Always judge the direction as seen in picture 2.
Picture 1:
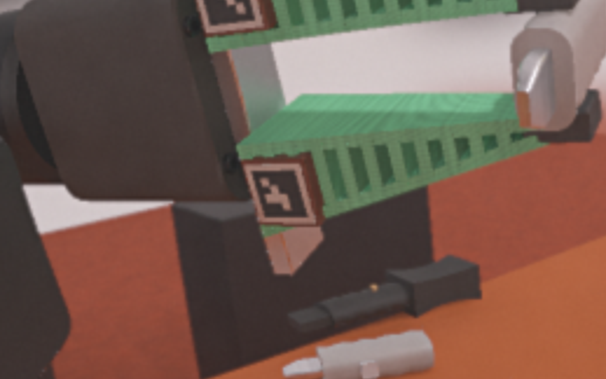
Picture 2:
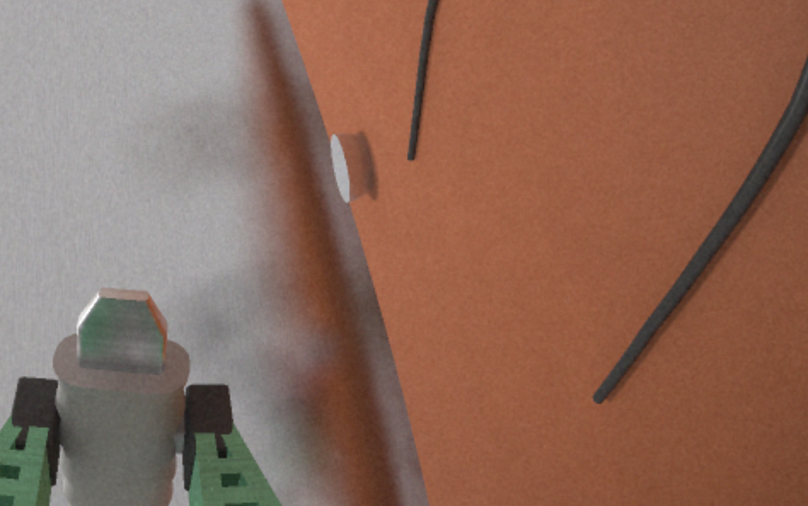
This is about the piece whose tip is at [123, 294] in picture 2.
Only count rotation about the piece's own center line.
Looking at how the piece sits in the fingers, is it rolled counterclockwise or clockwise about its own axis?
clockwise
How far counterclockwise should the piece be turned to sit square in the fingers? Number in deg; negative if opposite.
4
